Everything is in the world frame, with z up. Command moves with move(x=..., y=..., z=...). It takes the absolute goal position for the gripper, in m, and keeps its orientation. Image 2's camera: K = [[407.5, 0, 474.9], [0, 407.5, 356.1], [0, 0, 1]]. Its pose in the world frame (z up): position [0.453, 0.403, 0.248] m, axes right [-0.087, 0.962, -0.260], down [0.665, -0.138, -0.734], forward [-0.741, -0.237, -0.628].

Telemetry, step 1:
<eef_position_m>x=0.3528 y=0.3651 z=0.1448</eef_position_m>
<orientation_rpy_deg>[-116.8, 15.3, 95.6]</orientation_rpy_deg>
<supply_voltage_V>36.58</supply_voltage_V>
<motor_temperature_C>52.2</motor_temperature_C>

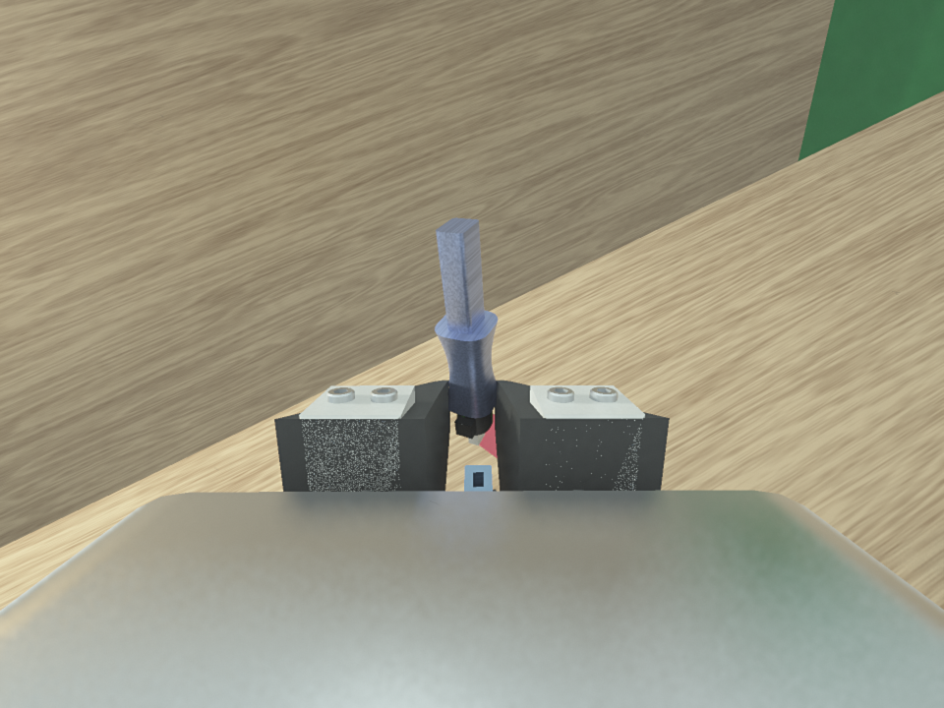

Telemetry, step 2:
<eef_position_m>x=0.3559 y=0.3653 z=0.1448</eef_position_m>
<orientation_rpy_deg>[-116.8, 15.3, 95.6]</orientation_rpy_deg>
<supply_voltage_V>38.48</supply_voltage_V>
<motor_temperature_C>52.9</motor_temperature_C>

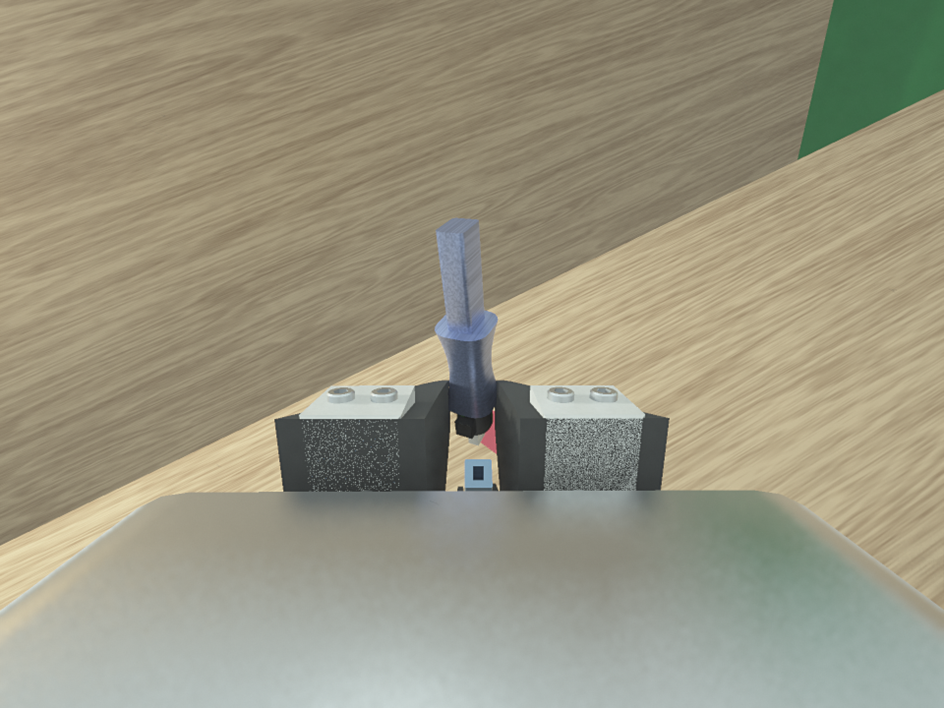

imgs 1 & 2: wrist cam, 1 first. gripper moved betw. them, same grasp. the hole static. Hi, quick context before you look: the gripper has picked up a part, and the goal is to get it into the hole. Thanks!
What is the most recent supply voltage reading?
38.48 V
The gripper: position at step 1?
x=0.3528 y=0.3651 z=0.1448
